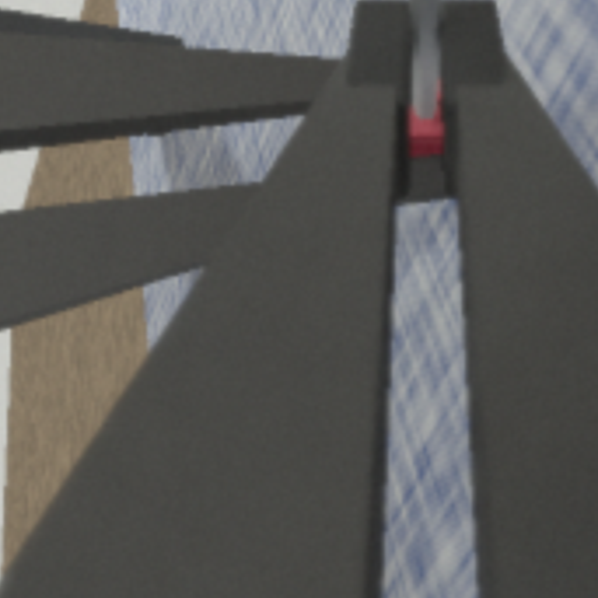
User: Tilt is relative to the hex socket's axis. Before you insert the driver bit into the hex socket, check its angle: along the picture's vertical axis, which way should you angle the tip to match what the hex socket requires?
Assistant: Up
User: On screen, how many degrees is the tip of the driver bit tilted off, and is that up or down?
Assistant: 2°, down
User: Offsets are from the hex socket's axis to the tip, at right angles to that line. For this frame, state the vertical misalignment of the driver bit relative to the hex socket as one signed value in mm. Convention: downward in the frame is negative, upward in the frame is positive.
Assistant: -2.1 mm
